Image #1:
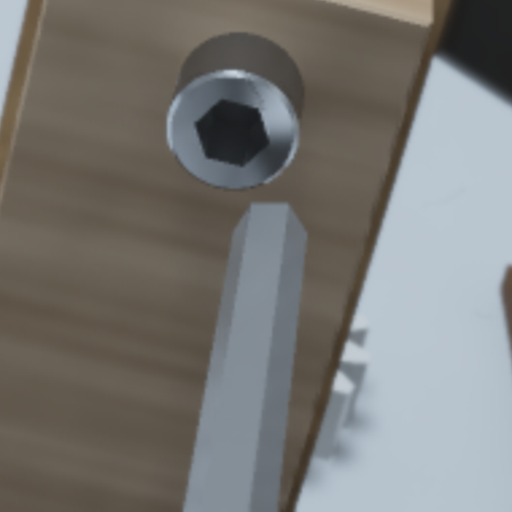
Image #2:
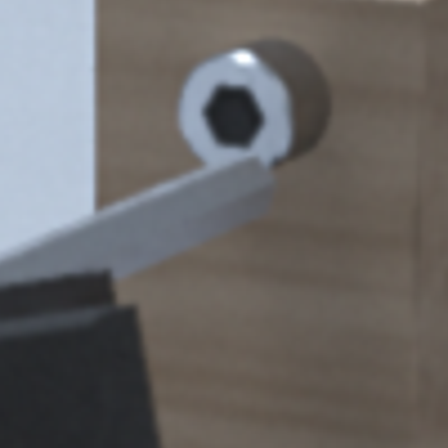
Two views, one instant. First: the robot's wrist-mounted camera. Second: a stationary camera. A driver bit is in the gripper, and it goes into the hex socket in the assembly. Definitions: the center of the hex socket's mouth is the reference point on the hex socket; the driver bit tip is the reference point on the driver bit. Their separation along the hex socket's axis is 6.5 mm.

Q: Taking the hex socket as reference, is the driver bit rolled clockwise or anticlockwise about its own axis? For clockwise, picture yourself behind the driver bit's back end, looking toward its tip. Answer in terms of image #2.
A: anticlockwise
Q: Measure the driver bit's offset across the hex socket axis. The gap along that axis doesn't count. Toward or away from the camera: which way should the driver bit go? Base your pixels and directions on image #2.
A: Away from the camera
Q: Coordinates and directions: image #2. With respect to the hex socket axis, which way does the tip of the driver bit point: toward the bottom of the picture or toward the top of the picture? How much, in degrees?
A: 0°
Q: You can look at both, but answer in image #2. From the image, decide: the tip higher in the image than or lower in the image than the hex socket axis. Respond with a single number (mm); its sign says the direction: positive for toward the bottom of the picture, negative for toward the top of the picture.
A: 6.0
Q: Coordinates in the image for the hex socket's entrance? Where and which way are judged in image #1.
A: [232, 133]
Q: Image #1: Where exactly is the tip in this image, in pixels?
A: [270, 230]
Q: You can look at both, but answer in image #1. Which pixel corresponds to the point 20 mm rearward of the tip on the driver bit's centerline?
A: [250, 368]
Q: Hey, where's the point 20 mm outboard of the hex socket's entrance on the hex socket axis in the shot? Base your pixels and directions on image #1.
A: [208, 255]
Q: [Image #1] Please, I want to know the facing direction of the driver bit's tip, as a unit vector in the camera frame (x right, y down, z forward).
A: [0.05, -0.33, 0.94]
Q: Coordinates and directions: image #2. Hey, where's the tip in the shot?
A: [248, 185]
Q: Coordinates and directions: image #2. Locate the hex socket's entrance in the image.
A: [233, 116]
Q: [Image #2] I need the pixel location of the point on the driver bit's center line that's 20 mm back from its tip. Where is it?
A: [139, 232]
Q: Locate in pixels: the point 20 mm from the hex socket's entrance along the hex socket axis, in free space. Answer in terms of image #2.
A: [124, 159]
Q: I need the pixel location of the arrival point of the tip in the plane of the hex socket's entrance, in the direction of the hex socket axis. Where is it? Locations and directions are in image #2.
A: [282, 170]
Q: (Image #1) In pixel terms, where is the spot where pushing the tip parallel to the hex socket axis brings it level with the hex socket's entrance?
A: [276, 191]
